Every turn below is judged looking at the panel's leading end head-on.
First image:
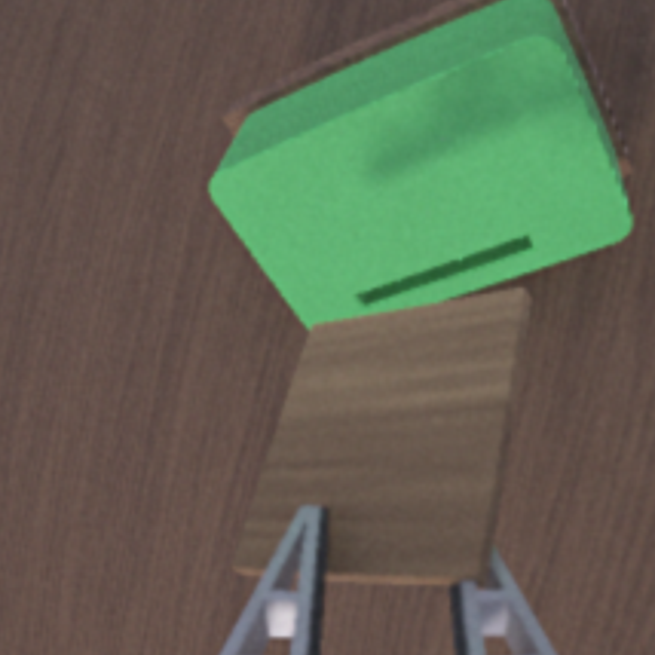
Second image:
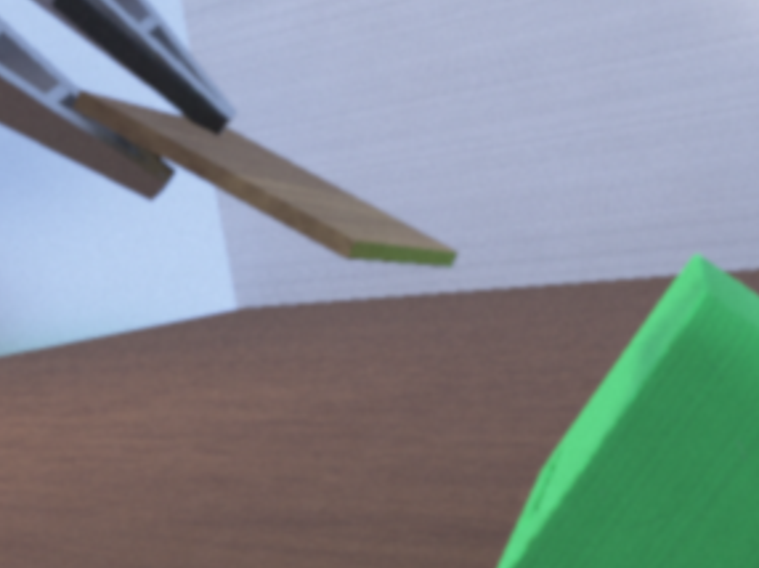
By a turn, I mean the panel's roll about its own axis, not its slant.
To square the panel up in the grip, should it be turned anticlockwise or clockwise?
Anticlockwise
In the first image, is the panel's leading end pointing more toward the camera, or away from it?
Away
